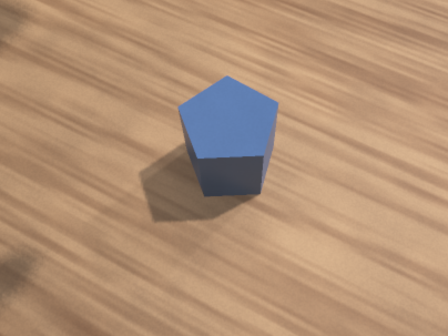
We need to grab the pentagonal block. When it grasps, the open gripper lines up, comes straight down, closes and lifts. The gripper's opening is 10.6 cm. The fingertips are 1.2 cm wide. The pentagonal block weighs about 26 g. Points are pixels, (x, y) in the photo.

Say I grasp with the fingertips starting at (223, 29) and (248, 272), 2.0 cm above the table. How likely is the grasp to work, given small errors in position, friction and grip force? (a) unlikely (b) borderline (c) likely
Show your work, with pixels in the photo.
Way in: clear.
The fingers overlap it by 1.3 cm from their tips.
Width at the pads: 3.4 cm
Once gripped, the pads press on it head-on.
Weight: about 26 g
Center of mass: (230, 141), 0.2 cm horizontally from the middle of where it's gripped
The pads can hold that.
Answer: c
